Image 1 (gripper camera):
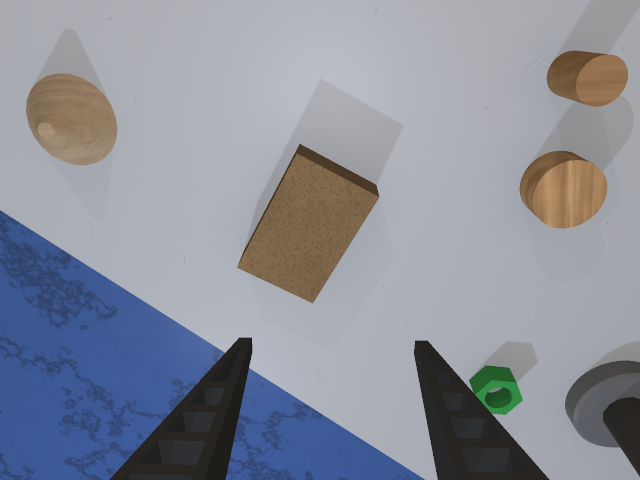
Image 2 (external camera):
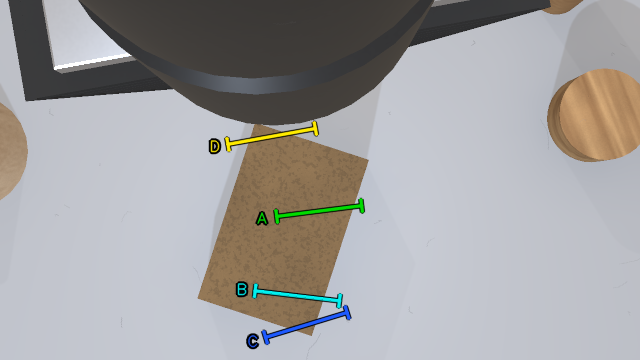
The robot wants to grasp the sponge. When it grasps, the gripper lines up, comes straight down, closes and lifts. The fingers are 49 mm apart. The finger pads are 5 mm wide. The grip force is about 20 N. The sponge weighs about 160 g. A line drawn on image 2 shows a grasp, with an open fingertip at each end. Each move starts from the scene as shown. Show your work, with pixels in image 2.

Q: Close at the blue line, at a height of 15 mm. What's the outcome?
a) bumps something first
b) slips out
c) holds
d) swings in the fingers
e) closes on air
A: Open fingertips: (265, 337) and (347, 312)
Way in: clear.
The fingers overlap it by 14 mm from their tips.
They meet a corner or a slope.
That's too steep for friction to hold.
Answer: b

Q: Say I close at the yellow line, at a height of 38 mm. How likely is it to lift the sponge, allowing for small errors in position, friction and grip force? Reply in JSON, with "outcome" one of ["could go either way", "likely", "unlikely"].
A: Open fingertips: (227, 144) and (315, 128)
Way in: clear.
Between the pads: nothing. They close 9 mm short of it.
Answer: {"outcome": "unlikely"}
